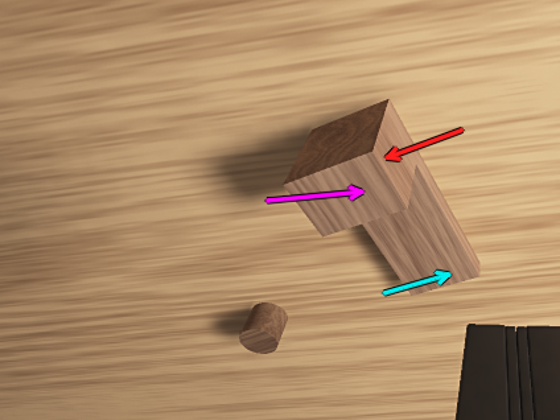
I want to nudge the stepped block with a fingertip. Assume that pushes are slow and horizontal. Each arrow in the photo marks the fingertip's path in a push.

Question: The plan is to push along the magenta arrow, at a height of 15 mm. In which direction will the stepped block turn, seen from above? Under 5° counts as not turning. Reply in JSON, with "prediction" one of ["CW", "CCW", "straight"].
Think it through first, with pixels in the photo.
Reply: The push goes from (267, 200) to (361, 191).
In the photo, it goes mostly right.
The center of mass is at (382, 194). Projected to the push's height, it's at (383, 188).
The push's line passes through the center of mass.
Pushing right, through the center of mass, slides it with almost no turn.
Answer: {"prediction": "straight"}
